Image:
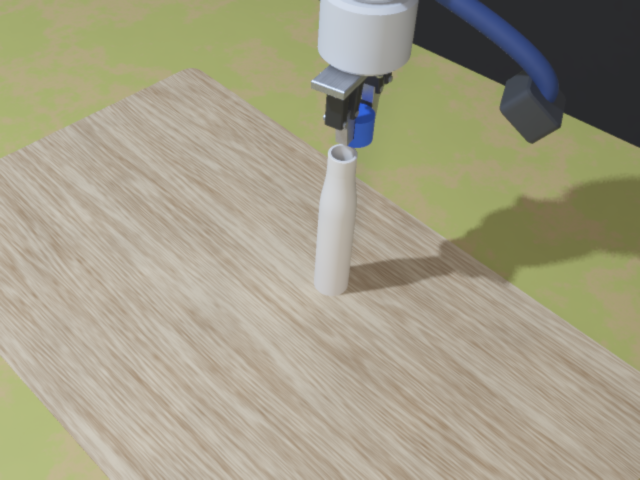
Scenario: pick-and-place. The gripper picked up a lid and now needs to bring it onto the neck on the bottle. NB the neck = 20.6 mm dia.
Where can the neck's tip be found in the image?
(343, 153)

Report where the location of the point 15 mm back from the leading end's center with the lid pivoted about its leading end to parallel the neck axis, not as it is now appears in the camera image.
(357, 120)

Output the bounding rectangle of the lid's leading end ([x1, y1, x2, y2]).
[338, 127, 372, 148]

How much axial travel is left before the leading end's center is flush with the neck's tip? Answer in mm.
2 mm

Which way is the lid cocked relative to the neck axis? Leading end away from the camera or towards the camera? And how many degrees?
towards, 3 deg

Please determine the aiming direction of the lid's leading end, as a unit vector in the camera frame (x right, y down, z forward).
[-0.05, 0.73, 0.69]

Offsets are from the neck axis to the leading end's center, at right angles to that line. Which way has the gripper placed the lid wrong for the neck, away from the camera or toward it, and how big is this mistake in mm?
Away from the camera, 16 mm.

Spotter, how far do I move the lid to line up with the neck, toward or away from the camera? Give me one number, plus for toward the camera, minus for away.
+16 mm

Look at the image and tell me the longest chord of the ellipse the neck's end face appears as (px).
28 px

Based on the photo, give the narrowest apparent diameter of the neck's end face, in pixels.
18 px

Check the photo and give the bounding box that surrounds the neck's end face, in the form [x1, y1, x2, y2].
[328, 144, 357, 162]

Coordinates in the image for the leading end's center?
(355, 137)

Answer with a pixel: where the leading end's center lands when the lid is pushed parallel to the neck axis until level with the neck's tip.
(355, 139)

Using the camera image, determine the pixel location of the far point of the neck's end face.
(343, 144)
